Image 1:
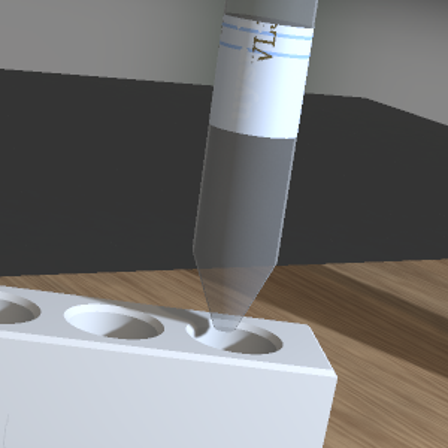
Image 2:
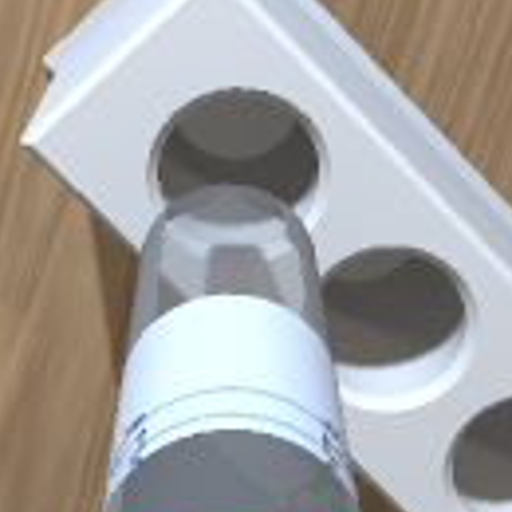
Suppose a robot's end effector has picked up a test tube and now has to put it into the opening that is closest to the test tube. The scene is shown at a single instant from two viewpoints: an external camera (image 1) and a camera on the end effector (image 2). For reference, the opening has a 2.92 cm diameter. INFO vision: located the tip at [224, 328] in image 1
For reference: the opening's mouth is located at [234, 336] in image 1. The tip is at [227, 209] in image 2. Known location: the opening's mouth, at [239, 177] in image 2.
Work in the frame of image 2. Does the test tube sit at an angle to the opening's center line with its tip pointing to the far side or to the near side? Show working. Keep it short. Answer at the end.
If it were straight, the test tube would be seen about 19° from end-on
It's seen about 21° from end-on
Its tail end leans 21 - 19 = 2° to the far side, so its tip points to the near side
Answer: near side

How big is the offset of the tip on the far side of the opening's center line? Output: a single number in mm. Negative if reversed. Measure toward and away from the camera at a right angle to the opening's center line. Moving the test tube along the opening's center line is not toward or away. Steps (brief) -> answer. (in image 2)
Image 2: tip at [227, 209], opening at [239, 177]
Image 1: tip at [224, 328], opening at [234, 336]
Let g be the gap along the axis, d the offset away from image 2's camera, and s the offset to the right in image 2
s ≈ -2.3 mm
In image 2 it looks 5.7 mm out along the axis: 0.3 g + 0.95 d + 0.01 s = 5.7
In image 1 it looks 1.8 mm out along the axis: 0.95 g + 0.16 d - 0.27 s = 1.8
Solving: g = 0.2 mm, d = 5.9 mm
Answer: 5.9

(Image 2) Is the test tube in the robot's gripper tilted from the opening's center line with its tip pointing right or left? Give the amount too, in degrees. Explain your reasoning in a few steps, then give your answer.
Tip at [227, 209]
50 mm back along its center line: [228, 333]
If it were straight, that would be at [229, 321]
The difference has a component of 0.5 px left
At about 6.93 px/mm, that's 0.5 / 6.93 = 0.1 mm
Its tail end leans asin(0.1 / 50) = 0° that way
Answer: 0°

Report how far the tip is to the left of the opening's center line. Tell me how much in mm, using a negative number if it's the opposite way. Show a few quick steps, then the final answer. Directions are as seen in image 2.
Tip at [227, 209], opening at [239, 177]
Gap along the axis ≈ 0.3 mm
Pushed straight in, it lands at [227, 209]
Its miss has a component of 12.6 px left
Scale that way ≈ 5.57 px/mm
Offset = 12.6 / 5.57 = 2.3 mm
Answer: 2.3
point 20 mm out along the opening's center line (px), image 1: [245, 279]
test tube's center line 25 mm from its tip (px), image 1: [234, 257]
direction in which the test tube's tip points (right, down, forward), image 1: [-0.15, 0.93, 0.34]
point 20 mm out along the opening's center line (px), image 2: [240, 213]
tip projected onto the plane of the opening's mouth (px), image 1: [224, 329]

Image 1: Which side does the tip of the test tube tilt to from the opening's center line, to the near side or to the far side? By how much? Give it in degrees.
1° to the near side
